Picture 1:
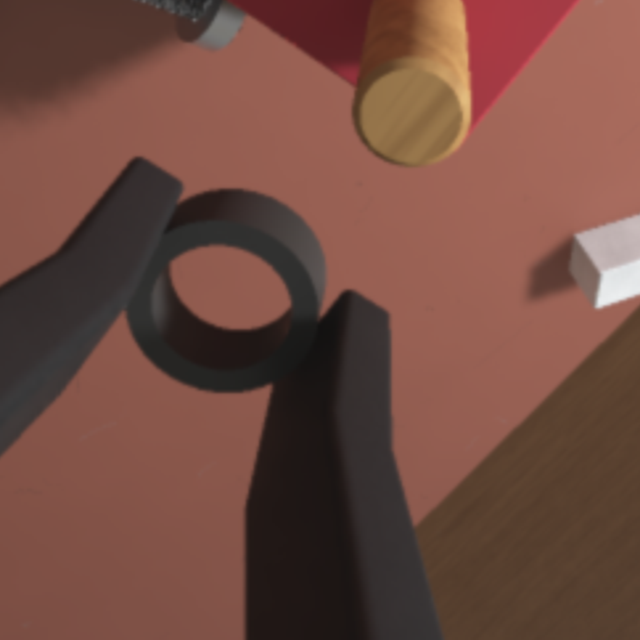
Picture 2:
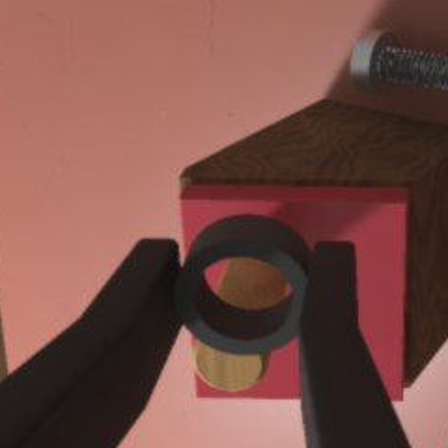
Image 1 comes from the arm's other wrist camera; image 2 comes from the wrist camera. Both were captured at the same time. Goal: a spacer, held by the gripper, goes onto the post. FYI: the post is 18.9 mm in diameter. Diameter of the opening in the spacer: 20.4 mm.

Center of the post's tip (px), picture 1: (411, 116)
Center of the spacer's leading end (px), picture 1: (235, 271)
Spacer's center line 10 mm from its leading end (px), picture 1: (222, 306)
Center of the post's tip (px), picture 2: (228, 363)
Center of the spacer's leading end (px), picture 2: (251, 270)
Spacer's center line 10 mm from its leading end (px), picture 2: (244, 297)
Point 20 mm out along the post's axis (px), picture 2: (209, 423)
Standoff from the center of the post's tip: 10 mm
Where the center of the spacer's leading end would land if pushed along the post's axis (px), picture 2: (259, 245)
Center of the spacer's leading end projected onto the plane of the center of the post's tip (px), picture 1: (247, 236)

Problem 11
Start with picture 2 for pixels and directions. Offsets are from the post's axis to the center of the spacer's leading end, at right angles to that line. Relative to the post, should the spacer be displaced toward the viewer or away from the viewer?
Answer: Away from the viewer

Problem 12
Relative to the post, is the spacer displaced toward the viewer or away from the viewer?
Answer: Toward the viewer

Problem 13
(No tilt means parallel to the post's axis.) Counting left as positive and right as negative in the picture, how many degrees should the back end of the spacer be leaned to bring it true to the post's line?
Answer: 2.3°

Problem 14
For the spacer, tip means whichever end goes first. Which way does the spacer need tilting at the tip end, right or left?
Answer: Right

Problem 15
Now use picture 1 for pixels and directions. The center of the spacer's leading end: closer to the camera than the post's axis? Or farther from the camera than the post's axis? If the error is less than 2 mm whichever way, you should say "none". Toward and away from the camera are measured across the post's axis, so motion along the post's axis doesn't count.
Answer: Farther

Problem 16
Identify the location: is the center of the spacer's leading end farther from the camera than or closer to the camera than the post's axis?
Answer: Farther
